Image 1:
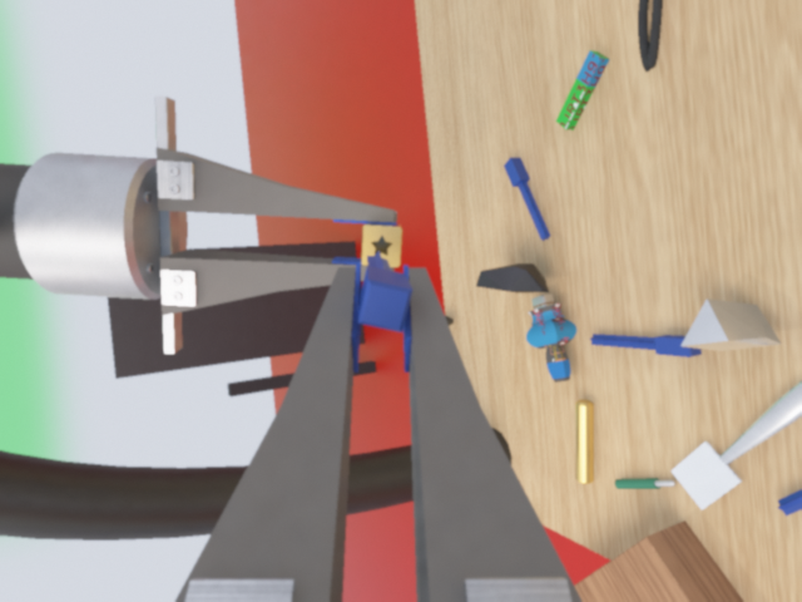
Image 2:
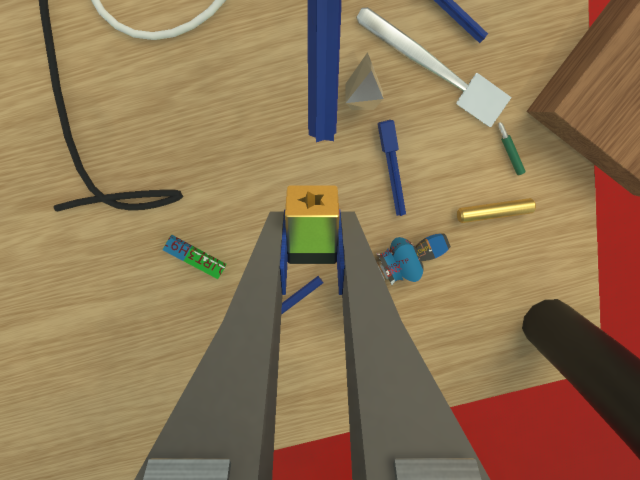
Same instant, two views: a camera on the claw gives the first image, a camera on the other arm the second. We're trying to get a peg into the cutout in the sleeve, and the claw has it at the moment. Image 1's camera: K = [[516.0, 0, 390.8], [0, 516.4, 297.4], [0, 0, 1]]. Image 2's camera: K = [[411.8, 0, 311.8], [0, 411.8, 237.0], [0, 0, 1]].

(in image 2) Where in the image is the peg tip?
(323, 136)

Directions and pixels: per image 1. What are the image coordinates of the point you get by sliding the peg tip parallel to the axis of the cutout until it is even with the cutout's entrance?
(377, 253)

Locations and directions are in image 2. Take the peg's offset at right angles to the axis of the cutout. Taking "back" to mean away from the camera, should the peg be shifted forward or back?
back

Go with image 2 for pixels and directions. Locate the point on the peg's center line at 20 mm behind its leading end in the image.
(324, 73)

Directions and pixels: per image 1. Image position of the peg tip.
(376, 261)

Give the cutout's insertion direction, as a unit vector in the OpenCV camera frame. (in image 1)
[-0.02, -0.21, 0.98]

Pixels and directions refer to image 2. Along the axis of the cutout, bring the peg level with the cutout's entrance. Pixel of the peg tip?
(321, 203)

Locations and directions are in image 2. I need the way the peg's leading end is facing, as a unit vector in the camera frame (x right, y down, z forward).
[0.00, 0.76, 0.65]

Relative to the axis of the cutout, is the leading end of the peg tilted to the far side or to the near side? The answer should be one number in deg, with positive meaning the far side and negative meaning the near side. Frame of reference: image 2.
-2

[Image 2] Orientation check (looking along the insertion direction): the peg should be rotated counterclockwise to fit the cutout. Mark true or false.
True

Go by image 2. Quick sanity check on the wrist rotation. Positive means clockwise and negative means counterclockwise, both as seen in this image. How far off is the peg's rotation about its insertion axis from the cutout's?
10°

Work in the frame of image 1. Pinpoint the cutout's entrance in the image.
(381, 246)

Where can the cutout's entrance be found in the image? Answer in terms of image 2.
(312, 199)

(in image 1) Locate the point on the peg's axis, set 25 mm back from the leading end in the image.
(378, 270)

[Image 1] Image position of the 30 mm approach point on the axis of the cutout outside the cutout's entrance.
(381, 254)

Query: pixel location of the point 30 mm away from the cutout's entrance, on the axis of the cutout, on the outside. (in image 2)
(312, 125)
